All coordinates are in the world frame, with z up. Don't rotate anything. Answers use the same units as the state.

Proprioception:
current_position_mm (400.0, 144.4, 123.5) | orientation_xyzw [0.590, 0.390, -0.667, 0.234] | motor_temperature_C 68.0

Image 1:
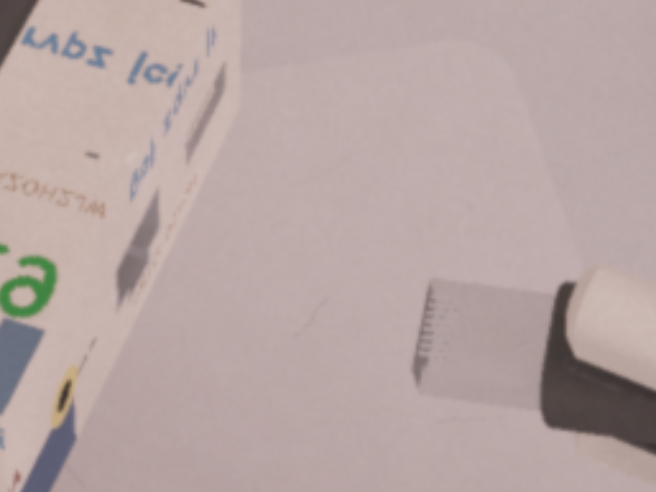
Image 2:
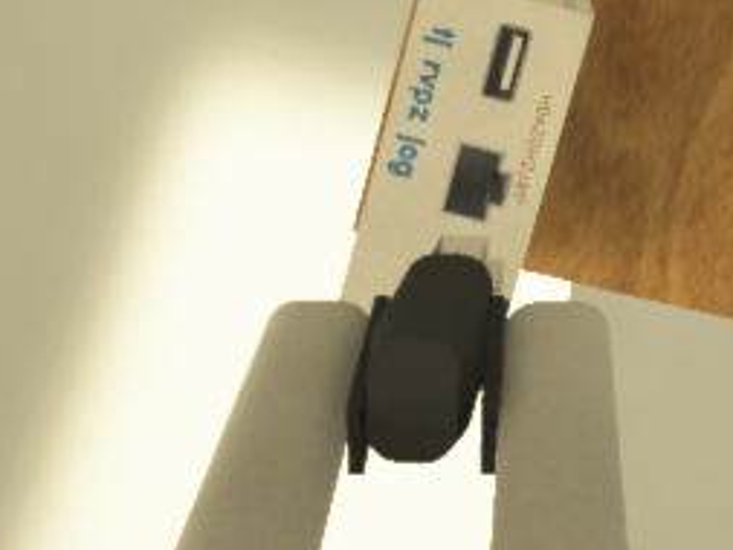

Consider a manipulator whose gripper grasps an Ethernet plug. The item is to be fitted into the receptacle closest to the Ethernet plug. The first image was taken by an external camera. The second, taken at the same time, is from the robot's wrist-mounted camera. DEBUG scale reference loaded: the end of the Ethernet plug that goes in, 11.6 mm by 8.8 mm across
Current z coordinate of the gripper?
123.5
